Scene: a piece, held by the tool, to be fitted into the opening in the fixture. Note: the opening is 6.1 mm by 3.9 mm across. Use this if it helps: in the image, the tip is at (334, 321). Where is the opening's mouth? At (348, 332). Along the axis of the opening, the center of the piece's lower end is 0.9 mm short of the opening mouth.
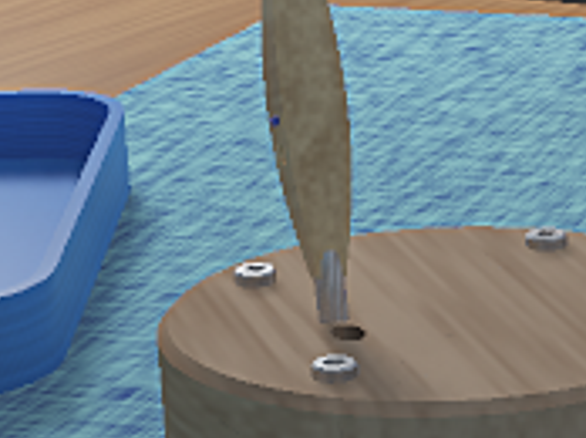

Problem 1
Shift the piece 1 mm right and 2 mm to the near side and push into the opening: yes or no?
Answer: No. Tilt the piece's rear end 4.2° right and 15.9° to the near side, pivoting on its tip. Then make that move, and push it straight in.
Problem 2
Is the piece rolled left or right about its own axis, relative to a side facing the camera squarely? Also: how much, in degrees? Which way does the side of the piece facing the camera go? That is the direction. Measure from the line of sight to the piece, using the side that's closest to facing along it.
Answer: Unclear from this view: somewhere between 3.0° right and 35.0° right. A closer look or another angle would help.
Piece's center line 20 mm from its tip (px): (311, 144)
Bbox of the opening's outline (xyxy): [330, 324, 365, 340]
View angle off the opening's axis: 71.9°
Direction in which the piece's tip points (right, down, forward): [0.12, 0.97, 0.19]
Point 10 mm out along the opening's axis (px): (343, 247)
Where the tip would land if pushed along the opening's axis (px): (334, 329)
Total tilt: 16.4°
